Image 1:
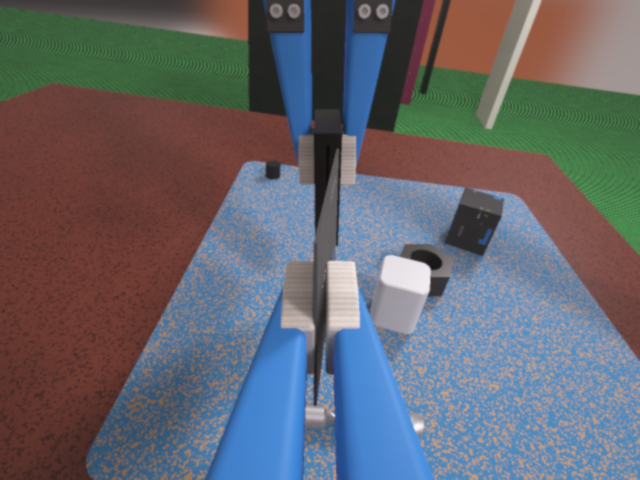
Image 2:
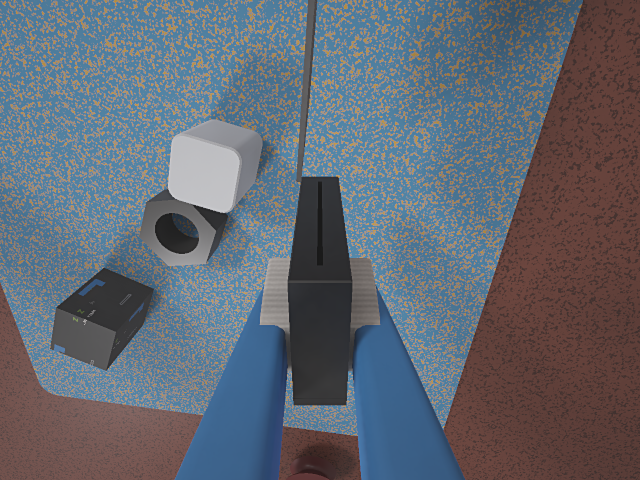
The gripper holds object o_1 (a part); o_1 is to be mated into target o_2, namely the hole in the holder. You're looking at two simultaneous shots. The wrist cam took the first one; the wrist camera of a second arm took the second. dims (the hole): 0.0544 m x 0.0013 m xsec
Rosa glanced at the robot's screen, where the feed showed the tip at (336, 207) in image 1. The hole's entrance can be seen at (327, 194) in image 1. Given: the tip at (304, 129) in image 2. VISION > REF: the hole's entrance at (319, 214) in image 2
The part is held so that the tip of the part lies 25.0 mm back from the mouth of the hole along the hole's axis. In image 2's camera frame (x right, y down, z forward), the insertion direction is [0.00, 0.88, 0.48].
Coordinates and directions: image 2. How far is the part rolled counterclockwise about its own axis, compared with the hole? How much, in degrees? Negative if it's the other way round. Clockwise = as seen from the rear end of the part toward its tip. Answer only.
0
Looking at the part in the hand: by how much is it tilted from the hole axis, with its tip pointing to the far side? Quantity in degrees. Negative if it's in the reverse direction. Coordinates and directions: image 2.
7
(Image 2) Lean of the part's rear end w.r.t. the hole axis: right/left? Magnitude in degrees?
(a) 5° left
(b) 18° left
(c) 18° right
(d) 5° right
d
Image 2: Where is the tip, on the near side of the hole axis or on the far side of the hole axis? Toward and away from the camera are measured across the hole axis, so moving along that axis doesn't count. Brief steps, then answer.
Image 2: tip at (304, 129), hole at (319, 214)
Image 1: tip at (336, 207), hole at (327, 194)
Let g be the gap along the axis, d the offset away from image 2's camera, and s the offset to the right in image 2
s ≈ -3.8 mm
In image 2 it looks 19.8 mm out along the axis: 0.91 g + 0.42 d + 0.01 s = 19.8
In image 1 it looks 5.7 mm out along the axis: 0.47 g + 0.88 d - 0.02 s = 5.7
Solving: g = 25.0 mm, d = -7.0 mm
Final answer: Near side
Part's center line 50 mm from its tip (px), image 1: (326, 263)
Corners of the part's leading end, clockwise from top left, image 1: (336, 151), (338, 151), (335, 255), (333, 255)
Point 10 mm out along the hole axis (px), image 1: (327, 204)
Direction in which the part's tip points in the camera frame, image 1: [0.10, -0.46, 0.88]
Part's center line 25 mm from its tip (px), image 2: (313, 5)
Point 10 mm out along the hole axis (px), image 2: (319, 180)
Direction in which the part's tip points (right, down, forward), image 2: [-0.10, 0.81, 0.58]
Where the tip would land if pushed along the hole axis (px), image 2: (306, 225)
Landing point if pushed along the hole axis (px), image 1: (334, 182)
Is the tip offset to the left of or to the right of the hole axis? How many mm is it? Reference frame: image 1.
Right, 4.0 mm
